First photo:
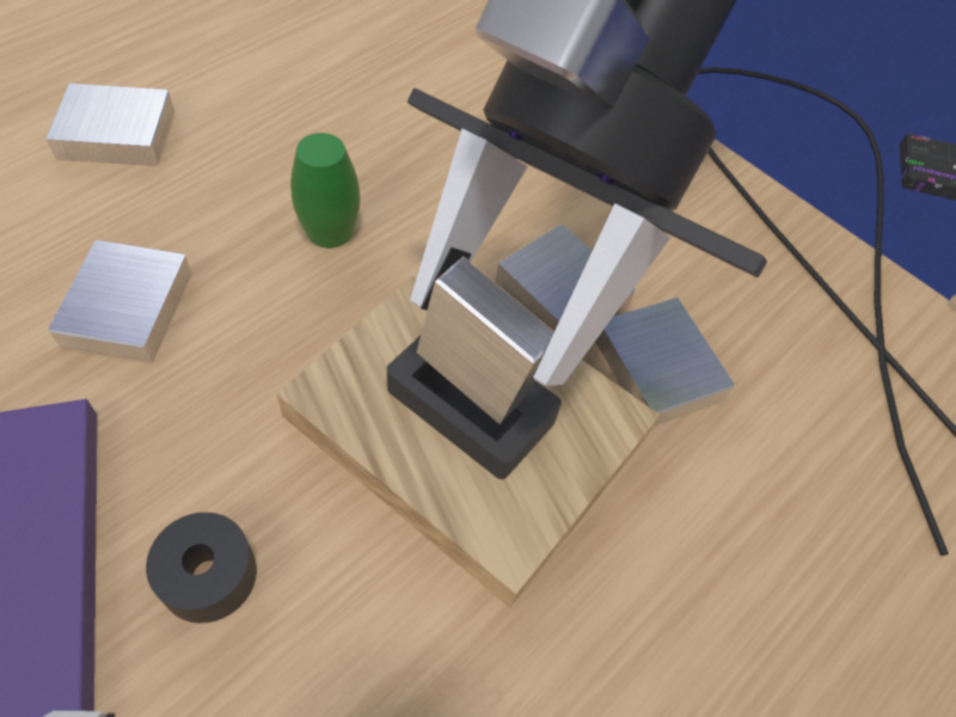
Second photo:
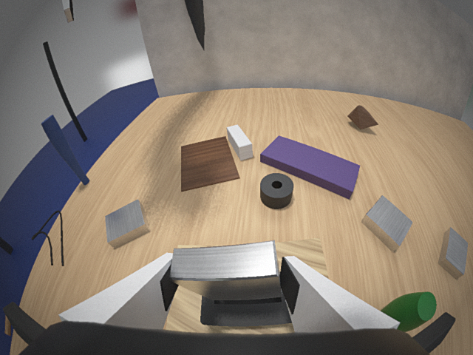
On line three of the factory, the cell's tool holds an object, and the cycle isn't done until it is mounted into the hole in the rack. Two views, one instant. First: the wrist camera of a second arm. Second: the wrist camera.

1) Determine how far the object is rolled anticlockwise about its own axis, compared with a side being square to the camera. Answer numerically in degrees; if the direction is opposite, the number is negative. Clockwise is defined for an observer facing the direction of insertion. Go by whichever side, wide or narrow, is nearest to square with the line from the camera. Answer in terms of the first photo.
-20

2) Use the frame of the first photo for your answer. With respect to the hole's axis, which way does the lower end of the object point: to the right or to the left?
left

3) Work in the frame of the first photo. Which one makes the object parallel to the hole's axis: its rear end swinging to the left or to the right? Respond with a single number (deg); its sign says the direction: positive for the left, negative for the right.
7

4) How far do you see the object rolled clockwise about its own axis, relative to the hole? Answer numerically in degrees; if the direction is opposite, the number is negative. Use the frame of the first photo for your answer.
0

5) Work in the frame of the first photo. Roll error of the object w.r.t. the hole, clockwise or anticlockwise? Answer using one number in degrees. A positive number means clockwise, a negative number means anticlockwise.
0

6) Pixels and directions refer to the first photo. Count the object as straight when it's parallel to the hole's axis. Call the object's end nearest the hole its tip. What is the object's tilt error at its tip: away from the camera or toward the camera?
The tip is off by 4° away from the camera.

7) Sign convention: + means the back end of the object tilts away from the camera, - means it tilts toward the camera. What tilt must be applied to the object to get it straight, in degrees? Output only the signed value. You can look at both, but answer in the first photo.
+4
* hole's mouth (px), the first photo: (466, 394)
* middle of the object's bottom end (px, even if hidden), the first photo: (469, 376)
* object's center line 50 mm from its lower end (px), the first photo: (497, 309)
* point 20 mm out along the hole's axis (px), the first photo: (470, 367)
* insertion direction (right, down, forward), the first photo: [-0.08, 0.53, 0.84]
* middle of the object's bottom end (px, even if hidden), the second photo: (246, 288)
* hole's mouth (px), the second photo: (247, 292)
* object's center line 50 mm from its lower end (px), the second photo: (219, 263)
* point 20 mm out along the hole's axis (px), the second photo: (245, 286)
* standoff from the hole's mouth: 13.3 mm
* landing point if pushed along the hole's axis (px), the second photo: (247, 292)
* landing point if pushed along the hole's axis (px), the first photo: (466, 394)
